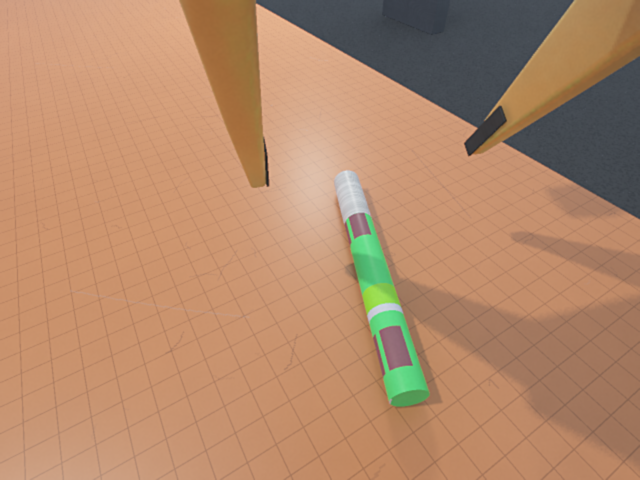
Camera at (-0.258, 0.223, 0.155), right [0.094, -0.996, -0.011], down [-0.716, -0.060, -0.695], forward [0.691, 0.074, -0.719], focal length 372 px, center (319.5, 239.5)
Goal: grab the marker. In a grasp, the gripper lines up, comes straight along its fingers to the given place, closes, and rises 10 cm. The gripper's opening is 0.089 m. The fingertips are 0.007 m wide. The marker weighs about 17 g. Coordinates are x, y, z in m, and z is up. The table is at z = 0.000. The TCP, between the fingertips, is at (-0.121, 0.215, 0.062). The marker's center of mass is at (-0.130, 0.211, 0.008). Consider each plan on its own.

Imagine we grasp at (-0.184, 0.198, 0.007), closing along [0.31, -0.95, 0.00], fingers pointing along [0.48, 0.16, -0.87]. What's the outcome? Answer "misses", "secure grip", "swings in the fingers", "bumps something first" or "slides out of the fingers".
secure grip

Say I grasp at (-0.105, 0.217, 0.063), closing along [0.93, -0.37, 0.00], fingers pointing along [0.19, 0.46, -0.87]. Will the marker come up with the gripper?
No

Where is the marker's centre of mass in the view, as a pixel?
(369, 261)

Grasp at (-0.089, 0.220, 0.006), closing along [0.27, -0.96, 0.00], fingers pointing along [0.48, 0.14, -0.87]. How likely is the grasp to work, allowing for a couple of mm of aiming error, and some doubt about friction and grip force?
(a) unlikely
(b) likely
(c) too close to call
b

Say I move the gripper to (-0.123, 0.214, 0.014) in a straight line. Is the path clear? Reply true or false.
true

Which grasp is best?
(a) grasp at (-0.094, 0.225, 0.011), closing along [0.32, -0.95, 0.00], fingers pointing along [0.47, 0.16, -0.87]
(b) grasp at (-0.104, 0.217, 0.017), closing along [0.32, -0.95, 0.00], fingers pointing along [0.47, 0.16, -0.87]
(a)
